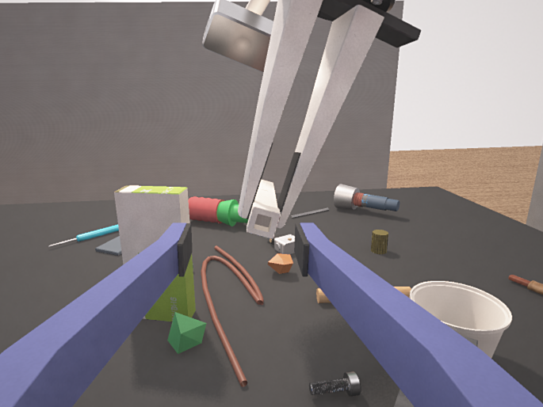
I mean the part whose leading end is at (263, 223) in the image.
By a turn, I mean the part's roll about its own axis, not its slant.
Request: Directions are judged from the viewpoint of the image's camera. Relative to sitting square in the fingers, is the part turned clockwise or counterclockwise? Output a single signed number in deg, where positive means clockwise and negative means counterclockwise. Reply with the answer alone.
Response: -5
